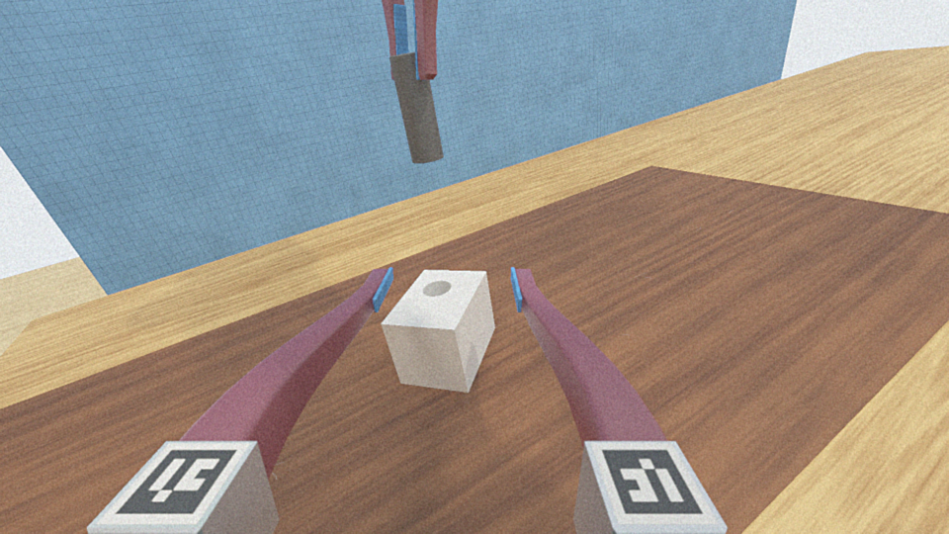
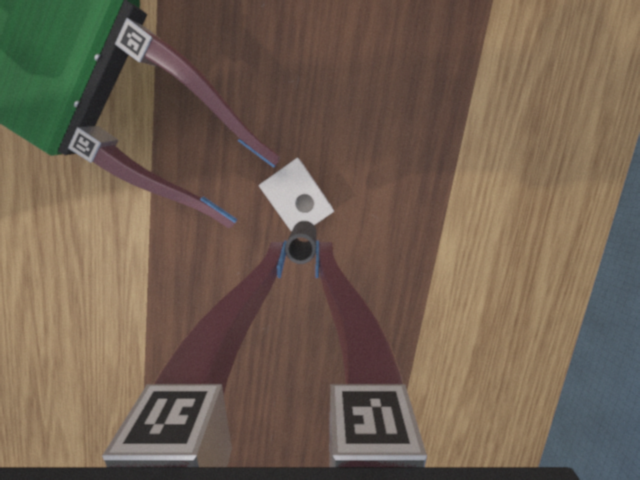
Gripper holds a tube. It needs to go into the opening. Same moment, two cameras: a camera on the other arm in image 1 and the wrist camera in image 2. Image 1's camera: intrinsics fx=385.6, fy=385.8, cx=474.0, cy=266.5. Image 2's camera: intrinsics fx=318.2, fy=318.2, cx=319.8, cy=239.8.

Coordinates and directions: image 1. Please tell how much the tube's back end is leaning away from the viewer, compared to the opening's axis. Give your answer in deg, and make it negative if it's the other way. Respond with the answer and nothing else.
+0.1
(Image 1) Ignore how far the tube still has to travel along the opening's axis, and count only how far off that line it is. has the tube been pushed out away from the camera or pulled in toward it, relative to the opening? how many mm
pushed out away from the camera, 8 mm
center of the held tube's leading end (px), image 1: (428,159)
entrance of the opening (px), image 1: (436,288)
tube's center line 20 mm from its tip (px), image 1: (419,117)
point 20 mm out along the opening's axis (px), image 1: (429,257)
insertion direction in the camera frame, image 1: [0.15, 0.87, 0.47]
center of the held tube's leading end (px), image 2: (304,232)
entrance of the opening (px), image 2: (304,203)
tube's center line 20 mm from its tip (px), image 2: (303,238)
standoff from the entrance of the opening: 69 mm
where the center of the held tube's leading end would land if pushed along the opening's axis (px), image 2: (307,218)
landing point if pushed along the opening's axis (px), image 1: (452,277)
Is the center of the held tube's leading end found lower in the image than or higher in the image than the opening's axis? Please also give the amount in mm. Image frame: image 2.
13 mm lower
